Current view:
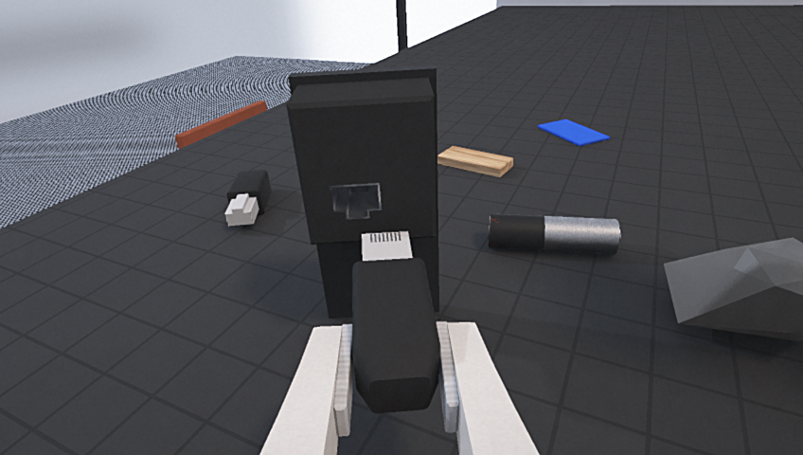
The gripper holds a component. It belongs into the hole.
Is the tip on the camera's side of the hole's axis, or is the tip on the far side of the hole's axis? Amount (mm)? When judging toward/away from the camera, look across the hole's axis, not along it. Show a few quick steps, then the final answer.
Tip at [385, 242], hole at [355, 198]
Gap along the axis ≈ 7.8 mm
Pushed straight in, it lands at [385, 227]
Its miss has a component of 27.4 px away from the camera
Scale that way ≈ 3.32 px/mm
Offset = 27.4 / 3.32 = 8.3 mm
=> Far side, 8.3 mm
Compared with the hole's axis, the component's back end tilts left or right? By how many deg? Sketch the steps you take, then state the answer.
Tip at [385, 242]
30 mm back along its center line: [393, 331]
If it were straight, that would be at [385, 323]
The difference has a component of 9.2 px right
At about 4.94 px/mm, that's 9.2 / 4.94 = 1.9 mm
Its back end leans asin(1.9 / 30) = 4° that way, so its tip points left
=> Right, 4°
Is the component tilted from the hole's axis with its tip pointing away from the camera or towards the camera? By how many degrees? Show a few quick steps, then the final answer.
If it were straight, the component would be seen about 32° from end-on
It's seen about 37° from end-on
Its back end leans 37 - 32 = 5° away from the camera, so its tip points towards the camera
=> Towards, 5°
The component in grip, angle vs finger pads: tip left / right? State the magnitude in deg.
Left, 3°
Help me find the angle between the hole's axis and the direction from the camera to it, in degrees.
27°
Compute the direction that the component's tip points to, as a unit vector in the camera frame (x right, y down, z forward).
[-0.09, -0.57, 0.82]
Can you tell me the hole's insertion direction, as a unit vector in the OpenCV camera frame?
[-0.03, -0.51, 0.86]
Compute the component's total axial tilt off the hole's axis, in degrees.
5°
